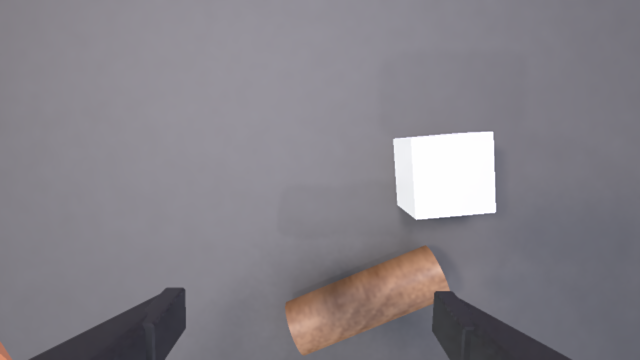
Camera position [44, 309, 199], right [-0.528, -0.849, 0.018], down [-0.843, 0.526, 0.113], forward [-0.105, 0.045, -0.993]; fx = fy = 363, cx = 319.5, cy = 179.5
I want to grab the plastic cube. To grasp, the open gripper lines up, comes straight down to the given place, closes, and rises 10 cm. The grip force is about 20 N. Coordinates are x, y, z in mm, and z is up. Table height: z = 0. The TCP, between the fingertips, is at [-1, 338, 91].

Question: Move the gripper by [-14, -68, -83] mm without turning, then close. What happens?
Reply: It's held firmly, and lifts cleanly.

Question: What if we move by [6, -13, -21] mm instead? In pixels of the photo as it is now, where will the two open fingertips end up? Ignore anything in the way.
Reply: [226, 251] and [435, 255]

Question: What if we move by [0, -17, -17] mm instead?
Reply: [241, 261] and [456, 265]

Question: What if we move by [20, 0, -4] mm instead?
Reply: [155, 251] and [397, 255]

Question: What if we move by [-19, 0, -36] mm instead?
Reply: [243, 304] and [427, 306]

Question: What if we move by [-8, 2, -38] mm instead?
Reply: [225, 283] and [408, 286]

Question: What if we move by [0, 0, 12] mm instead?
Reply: [170, 329] and [446, 332]
